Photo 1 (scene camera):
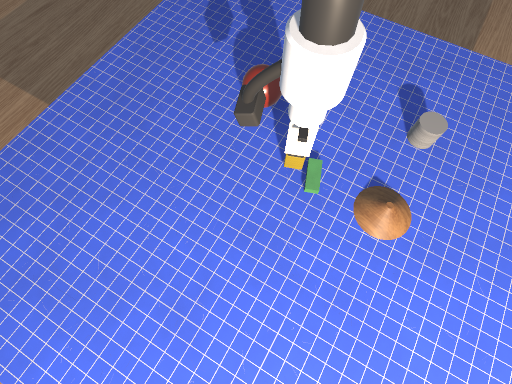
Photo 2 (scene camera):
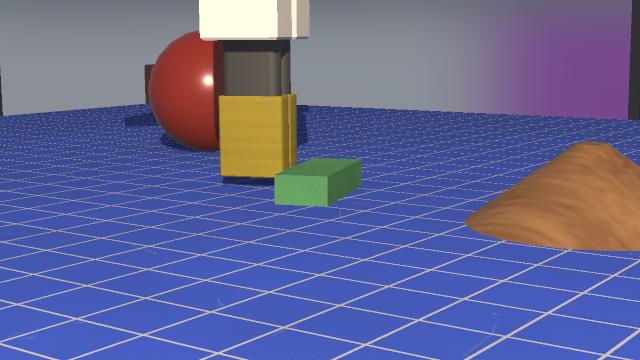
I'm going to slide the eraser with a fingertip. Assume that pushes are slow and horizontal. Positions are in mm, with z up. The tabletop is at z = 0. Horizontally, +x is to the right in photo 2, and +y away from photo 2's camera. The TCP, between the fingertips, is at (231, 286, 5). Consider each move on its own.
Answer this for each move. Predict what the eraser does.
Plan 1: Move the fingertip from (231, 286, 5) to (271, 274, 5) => It slides, and turns clockwise by about 60° (seen from above).
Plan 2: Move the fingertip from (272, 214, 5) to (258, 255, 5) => It slides, and turns clockwise by about 35° (seen from above).
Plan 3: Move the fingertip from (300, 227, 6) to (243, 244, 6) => It slides, and turns clockwise by about 50° (seen from above).
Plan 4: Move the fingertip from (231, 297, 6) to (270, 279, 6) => It slides, and turns clockwise by about 55° (seen from above).
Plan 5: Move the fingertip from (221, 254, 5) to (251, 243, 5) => It slides, and turns counterclockwise by about 45° (seen from above).
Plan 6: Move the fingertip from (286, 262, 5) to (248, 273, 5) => It slides, and turns counterclockwise by about 35° (seen from above).
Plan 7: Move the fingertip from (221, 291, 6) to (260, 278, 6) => It slides, and turns clockwise by about 40° (seen from above).
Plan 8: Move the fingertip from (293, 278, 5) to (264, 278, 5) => It slides, and turns counterclockwise by about 35° (seen from above).
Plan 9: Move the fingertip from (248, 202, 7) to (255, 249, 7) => It slides along with almost no turn.
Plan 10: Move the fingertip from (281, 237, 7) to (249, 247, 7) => It slides, and turns clockwise by about 50° (seen from above).
